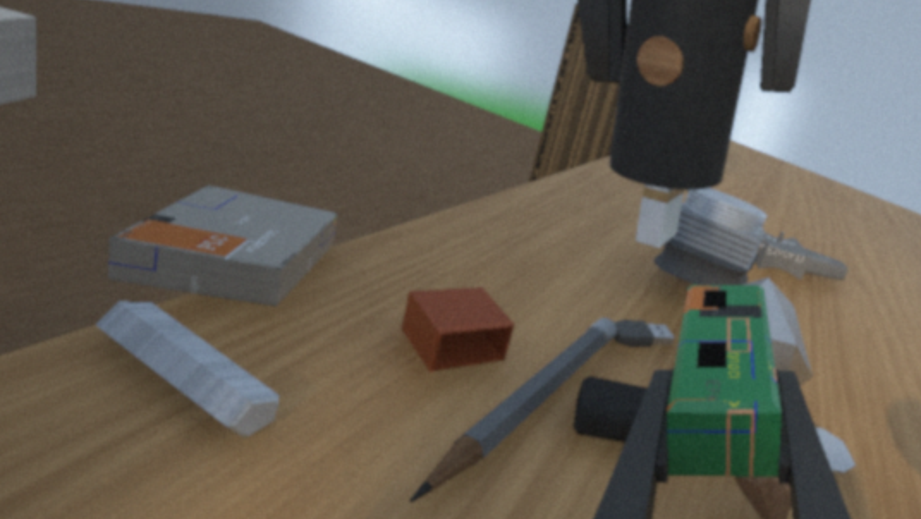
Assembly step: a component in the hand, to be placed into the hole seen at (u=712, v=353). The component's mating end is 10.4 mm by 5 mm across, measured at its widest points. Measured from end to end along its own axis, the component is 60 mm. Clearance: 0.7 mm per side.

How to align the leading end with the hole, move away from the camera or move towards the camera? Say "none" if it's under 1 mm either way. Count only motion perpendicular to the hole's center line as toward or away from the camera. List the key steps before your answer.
Leading end at (656, 237), hole at (712, 353)
Gap along the axis ≈ 30.3 mm
Pushed straight in, it lands at (660, 366)
Its miss has a component of 10.9 px towards the camera
Scale that way ≈ 2.28 px/mm
Offset = 10.9 / 2.28 = 4.8 mm
Final answer: Away

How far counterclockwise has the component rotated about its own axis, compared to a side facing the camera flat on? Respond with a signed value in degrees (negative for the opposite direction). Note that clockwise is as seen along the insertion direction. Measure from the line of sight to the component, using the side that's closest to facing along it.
-18

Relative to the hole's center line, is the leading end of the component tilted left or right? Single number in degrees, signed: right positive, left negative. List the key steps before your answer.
Leading end at (656, 237)
30 mm back along its center line: (681, 90)
If it were straight, that would be at (652, 86)
The difference has a component of 29.2 px right
At about 5.36 px/mm, that's 29.2 / 5.36 = 5.4 mm
Its back end leans asin(5.4 / 30) = 10° that way, so its leading end points left
Final answer: -10

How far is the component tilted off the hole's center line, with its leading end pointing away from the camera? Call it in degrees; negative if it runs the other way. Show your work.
If it were straight, the component would be seen about 71° from end-on
It's seen about 69° from end-on
Its back end leans 71 - 69 = 2° towards the camera, so its leading end points away from the camera
Final answer: 2

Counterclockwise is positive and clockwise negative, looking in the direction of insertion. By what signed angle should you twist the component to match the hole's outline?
+14°

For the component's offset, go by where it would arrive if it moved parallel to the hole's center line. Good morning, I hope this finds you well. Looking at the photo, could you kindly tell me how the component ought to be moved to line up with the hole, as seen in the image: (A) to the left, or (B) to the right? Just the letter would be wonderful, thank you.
B

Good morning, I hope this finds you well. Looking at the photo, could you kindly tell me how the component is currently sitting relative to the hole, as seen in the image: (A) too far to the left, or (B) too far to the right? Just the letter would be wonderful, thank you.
A

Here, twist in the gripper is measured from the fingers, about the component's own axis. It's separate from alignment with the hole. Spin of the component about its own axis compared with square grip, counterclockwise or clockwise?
Clockwise
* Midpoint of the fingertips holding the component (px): (692, 86)
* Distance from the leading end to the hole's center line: 12.7 mm
